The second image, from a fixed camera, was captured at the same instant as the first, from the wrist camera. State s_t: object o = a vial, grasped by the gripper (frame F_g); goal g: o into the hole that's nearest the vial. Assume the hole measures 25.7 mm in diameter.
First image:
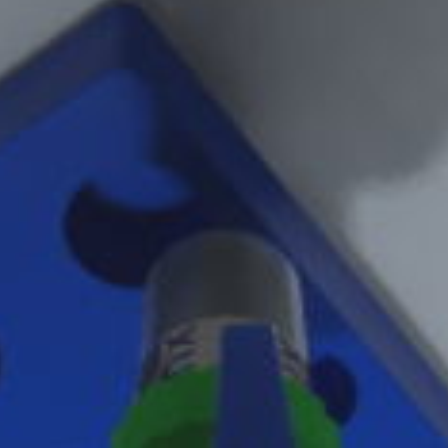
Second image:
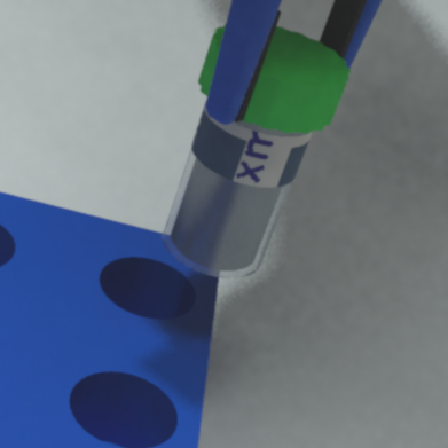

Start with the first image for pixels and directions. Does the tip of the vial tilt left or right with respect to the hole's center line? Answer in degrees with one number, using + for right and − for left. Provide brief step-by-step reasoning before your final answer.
Tip at (222, 295)
10 mm back along its center line: (222, 329)
If it were straight, that would be at (224, 333)
The difference has a component of 1.6 px left
At about 6.47 px/mm, that's 1.6 / 6.47 = 0.2 mm
Its back end leans asin(0.2 / 10) = 1° that way, so its tip points right
Final answer: 1

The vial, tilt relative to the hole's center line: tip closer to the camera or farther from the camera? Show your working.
Tip at (222, 295)
10 mm back along its center line: (222, 329)
If it were straight, that would be at (224, 333)
The difference has a component of 3.8 px closer to the camera
At about 5.13 px/mm, that's 3.8 / 5.13 = 0.7 mm
Its back end leans asin(0.7 / 10) = 4° that way, so its tip points farther from the camera
Final answer: farther
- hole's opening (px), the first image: (137, 229)
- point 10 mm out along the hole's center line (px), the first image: (136, 261)
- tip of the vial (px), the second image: (210, 251)
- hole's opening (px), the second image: (147, 287)
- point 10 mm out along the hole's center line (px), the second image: (156, 256)
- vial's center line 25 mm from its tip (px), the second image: (242, 162)
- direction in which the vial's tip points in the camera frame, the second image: [-0.20, 0.78, 0.59]
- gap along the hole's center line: 20.8 mm
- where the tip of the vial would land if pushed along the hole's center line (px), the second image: (188, 316)
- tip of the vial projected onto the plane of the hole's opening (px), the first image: (217, 224)
